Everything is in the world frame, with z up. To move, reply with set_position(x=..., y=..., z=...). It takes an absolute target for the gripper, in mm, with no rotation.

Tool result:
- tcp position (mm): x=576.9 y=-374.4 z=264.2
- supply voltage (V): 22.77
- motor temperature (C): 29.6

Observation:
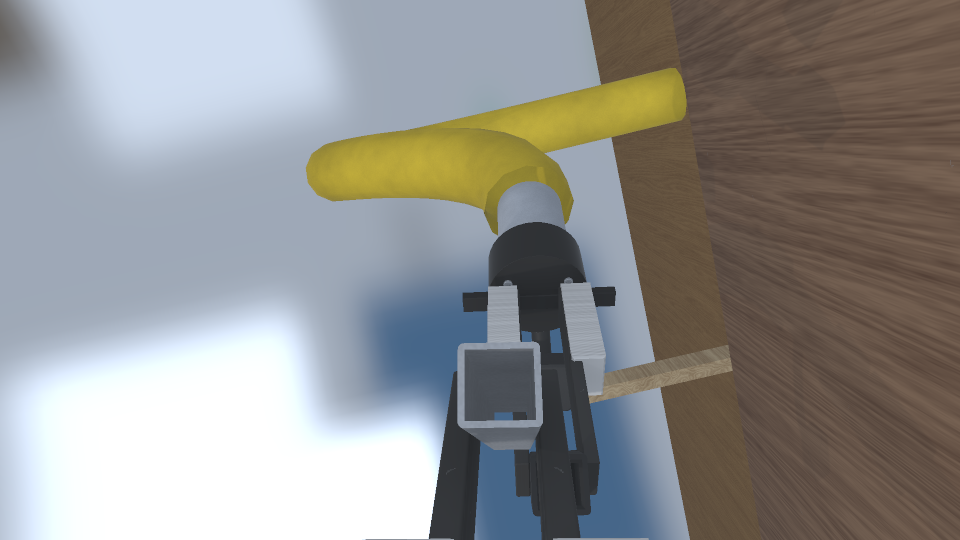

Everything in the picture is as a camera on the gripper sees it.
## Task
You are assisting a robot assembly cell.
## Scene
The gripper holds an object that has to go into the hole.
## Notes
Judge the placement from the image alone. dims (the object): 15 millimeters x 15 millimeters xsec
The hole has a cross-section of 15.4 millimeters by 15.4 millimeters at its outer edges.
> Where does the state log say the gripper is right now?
x=576.9 y=-374.4 z=264.2
